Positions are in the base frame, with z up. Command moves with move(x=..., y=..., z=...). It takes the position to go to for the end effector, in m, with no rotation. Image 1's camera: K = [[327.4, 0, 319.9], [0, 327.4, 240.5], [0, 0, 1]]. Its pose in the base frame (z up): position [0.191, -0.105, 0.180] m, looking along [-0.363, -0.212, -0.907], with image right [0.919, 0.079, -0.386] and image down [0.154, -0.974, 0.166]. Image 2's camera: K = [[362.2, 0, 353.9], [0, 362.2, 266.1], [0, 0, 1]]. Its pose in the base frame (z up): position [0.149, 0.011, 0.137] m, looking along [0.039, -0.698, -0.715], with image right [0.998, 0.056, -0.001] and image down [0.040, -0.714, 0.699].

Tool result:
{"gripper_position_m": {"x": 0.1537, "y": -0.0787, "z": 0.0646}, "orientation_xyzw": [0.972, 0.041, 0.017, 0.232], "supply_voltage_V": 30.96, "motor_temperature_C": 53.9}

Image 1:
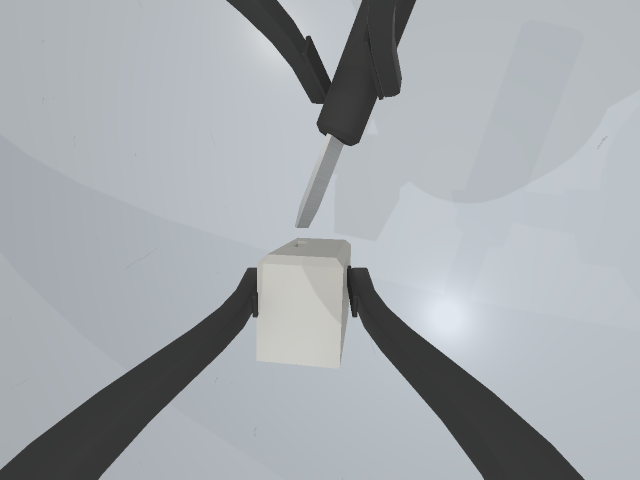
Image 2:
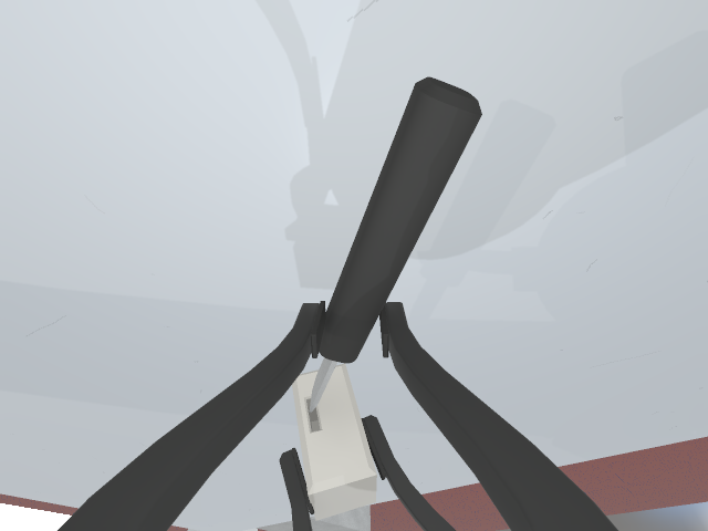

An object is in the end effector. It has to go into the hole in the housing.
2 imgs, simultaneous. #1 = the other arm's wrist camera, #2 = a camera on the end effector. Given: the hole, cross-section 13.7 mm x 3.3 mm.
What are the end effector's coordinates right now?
{"x": 0.1537, "y": -0.0787, "z": 0.0646}

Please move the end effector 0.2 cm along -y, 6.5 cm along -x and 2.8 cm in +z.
move(x=0.0887, y=-0.0807, z=0.0926)

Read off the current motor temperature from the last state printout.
53.9 C
